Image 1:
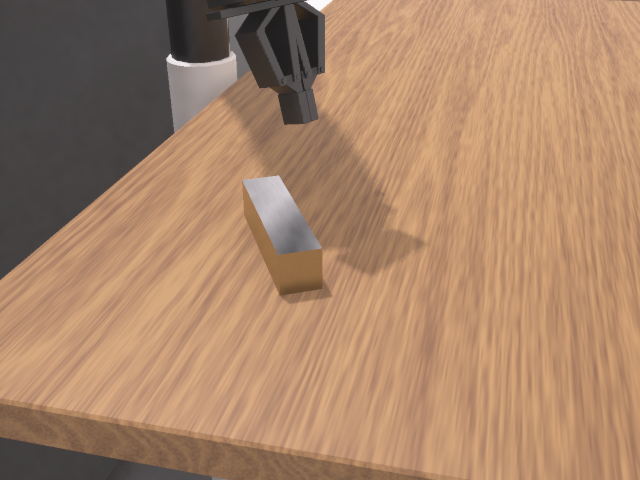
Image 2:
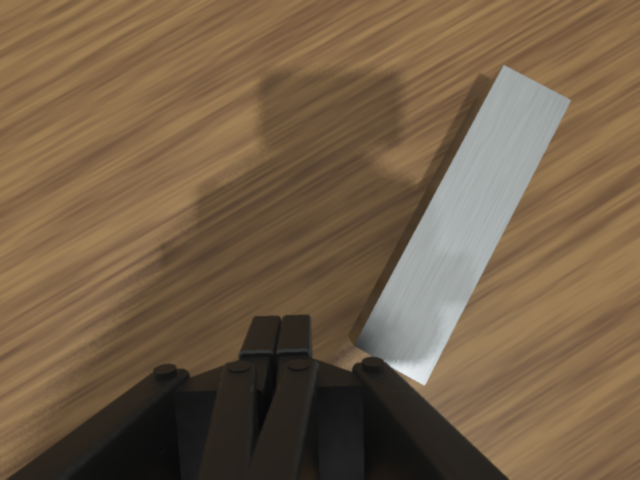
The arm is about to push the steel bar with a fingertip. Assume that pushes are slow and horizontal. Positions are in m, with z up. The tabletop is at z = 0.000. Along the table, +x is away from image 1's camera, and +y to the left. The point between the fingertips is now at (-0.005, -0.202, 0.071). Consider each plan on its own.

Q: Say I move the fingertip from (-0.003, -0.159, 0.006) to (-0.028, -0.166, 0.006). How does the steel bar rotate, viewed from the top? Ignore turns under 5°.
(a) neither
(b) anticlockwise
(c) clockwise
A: a

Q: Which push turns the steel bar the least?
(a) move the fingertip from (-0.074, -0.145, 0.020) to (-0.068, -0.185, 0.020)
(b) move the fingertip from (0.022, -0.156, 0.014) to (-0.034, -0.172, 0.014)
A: (b)

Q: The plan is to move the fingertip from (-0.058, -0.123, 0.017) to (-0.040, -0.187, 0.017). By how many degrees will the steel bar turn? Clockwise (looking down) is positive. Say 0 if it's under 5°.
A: 30

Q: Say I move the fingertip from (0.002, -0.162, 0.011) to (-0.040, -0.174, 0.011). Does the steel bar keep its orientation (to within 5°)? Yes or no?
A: Yes

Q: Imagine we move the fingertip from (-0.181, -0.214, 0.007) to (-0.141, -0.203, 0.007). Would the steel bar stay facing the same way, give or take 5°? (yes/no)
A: yes

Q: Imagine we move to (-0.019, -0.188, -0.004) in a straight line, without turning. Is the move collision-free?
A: No.
